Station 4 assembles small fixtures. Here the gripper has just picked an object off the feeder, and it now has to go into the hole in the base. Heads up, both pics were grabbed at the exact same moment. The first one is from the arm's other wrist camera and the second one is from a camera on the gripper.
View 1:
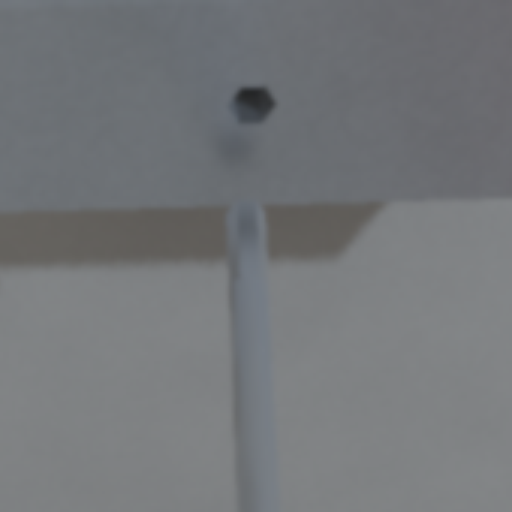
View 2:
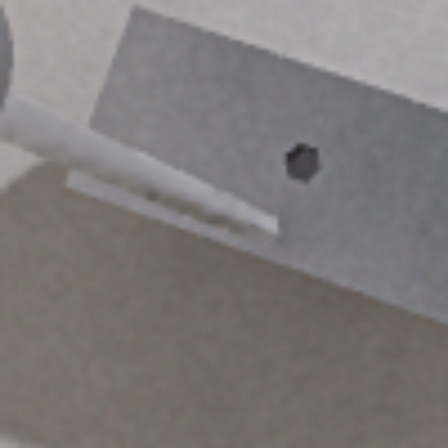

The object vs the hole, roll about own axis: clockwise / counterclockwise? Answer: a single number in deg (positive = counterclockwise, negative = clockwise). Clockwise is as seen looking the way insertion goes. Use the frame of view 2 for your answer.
0
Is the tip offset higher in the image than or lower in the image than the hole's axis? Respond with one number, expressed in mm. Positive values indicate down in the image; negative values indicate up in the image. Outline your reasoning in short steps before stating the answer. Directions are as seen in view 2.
Tip at (264, 229), hole at (302, 163)
Gap along the axis ≈ 4.1 mm
Pushed straight in, it lands at (273, 233)
Its miss has a component of 70.0 px down in the image
Scale that way ≈ 10.28 px/mm
Offset = 70.0 / 10.28 = 6.8 mm
So: 6.8
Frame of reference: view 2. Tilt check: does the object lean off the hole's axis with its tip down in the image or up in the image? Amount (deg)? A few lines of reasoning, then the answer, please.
Tip at (264, 229)
50 mm back along its center line: (89, 152)
If it were straight, that would be at (129, 172)
The difference has a component of 20.4 px up in the image
At about 13.63 px/mm, that's 20.4 / 13.63 = 1.5 mm
Its rear end leans asin(1.5 / 50) = 2° that way, so its tip points down in the image
So: down, 2°
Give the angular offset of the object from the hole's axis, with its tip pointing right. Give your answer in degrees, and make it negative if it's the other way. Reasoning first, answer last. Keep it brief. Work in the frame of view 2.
Tip at (264, 229)
50 mm back along its center line: (89, 152)
If it were straight, that would be at (129, 172)
The difference has a component of 41.9 px left
At about 13.21 px/mm, that's 41.9 / 13.21 = 3.2 mm
Its rear end leans asin(3.2 / 50) = 4° that way, so its tip points right
So: 4
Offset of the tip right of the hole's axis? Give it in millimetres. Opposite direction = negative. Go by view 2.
-2.8
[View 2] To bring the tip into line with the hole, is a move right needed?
yes
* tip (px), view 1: (245, 212)
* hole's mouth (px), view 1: (252, 105)
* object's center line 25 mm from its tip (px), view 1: (254, 420)
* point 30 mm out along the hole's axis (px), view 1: (292, 354)
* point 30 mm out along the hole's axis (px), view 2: (238, 122)
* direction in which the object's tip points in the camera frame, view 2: [0.19, 0.28, 0.94]
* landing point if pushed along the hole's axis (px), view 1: (240, 181)
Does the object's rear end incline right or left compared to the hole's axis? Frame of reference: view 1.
left
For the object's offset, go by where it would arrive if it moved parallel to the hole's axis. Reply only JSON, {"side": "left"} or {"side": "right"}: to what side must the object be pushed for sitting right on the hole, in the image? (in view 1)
{"side": "right"}
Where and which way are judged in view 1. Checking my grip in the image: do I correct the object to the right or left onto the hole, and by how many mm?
Right, 1.8 mm
